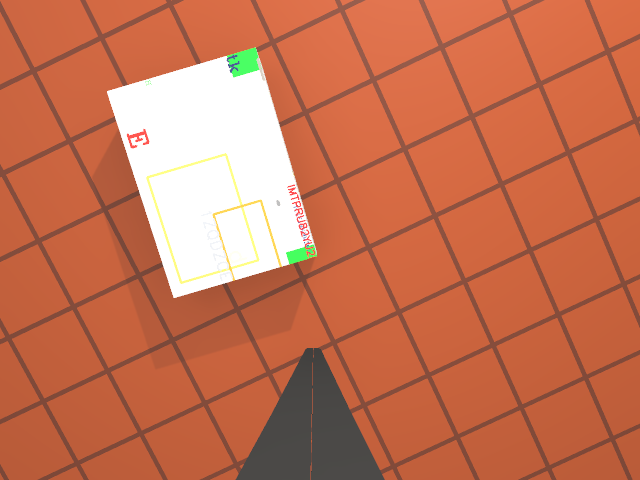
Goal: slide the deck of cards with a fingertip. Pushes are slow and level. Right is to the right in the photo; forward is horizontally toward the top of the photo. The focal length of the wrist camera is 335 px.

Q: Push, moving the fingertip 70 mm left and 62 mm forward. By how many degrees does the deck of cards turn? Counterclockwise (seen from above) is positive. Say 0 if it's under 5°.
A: -29
